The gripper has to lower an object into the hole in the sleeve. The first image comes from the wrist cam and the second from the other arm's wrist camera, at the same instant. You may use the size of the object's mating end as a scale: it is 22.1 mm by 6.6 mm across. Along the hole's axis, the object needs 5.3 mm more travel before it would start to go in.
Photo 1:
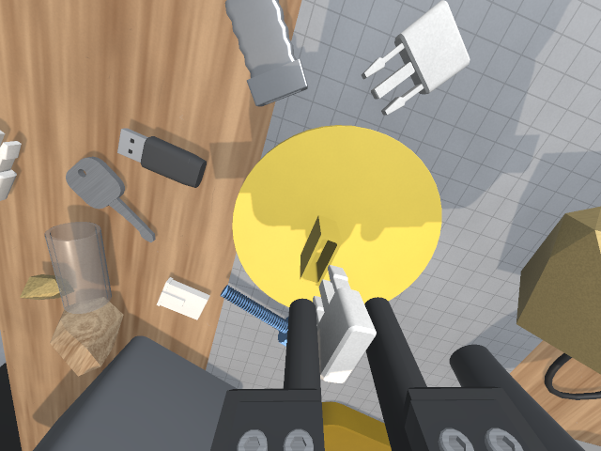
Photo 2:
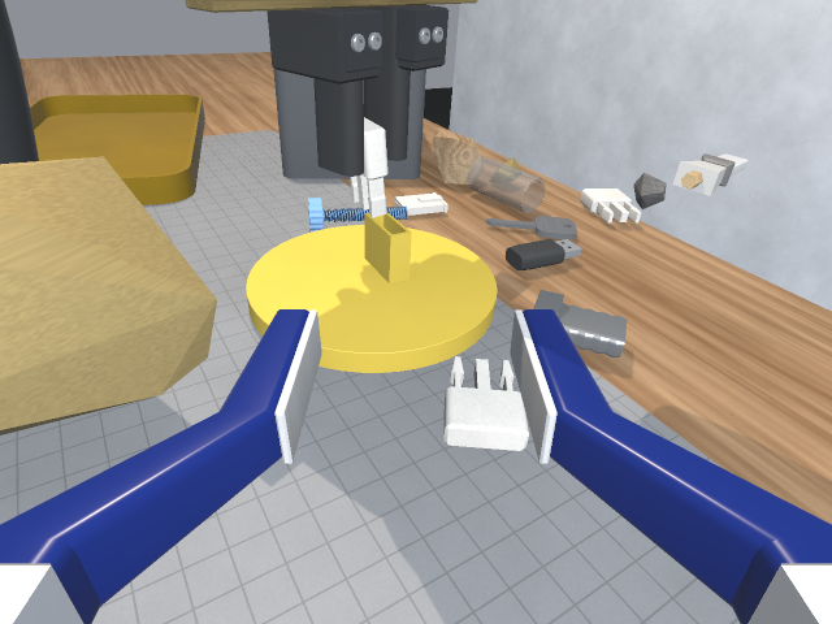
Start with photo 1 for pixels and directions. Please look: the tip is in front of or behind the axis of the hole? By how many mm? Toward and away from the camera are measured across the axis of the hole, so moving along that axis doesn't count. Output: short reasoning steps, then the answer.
Photo 1: tip at (327, 284), hole at (320, 261)
Photo 2: tip at (369, 207), hole at (387, 222)
Let g be the gap along the axis, d the offset away from photo 1's camera, and s the offset to the right in photo 1
s ≈ 1.8 mm
In photo 1 it looks 10.0 mm out along the axis: 0.54 g + 0.84 d - 0.01 s = 10.0
In photo 2 it looks 6.2 mm out along the axis: 0.91 g + 0.23 d - 0.34 s = 6.2
Solving: g = 5.3 mm, d = 8.5 mm
Answer: Behind, 8.5 mm
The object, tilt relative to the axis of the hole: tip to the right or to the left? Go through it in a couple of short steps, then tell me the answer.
Tip at (327, 284)
30 mm back along its center line: (343, 341)
If it were straight, that would be at (334, 339)
The difference has a component of 8.0 px to the right
At about 3.0 px/mm, that's 8.0 / 3.0 = 2.7 mm
Its rear end leans asin(2.7 / 30) = 5° that way, so its tip points to the left
Answer: Left
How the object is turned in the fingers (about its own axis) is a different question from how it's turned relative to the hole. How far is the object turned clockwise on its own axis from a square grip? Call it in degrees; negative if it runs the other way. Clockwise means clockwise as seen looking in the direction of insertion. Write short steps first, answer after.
Across its tip, its midline runs from (320, 282) to (334, 285)
Square in the fingers, that would run from (319, 284) to (334, 283)
So it's rolled about 22° clockwise
Answer: 22
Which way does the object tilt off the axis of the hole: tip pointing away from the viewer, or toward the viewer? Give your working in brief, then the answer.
If it were straight, the object would be seen about 38° from end-on
It's seen about 41° from end-on
Its rear end leans 41 - 38 = 3° away from the viewer, so its tip points toward the viewer
Answer: Toward
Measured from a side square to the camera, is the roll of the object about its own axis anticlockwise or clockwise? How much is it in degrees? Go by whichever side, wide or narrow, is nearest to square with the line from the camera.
Clockwise, 35°
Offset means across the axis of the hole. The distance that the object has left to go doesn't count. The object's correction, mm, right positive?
-1.8 mm
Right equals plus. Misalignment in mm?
1.8 mm
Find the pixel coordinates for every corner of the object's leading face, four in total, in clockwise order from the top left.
(329, 264), (343, 268), (325, 302), (312, 299)
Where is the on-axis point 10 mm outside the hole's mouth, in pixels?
(321, 274)
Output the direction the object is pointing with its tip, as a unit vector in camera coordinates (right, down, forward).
[-0.08, -0.44, 0.89]
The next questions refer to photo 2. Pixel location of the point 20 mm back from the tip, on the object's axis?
(364, 162)
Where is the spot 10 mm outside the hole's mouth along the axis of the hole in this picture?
(388, 200)
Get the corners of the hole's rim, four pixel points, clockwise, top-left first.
(369, 214), (383, 211), (407, 231), (392, 234)
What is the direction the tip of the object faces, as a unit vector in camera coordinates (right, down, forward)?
[0.04, 0.80, 0.60]
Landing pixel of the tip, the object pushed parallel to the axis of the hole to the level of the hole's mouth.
(369, 218)
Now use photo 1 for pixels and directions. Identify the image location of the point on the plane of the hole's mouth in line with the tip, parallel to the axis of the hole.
(326, 277)
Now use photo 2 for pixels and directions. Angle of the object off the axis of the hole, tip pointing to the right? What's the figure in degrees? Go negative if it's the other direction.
5
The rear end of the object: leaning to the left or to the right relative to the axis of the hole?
Left
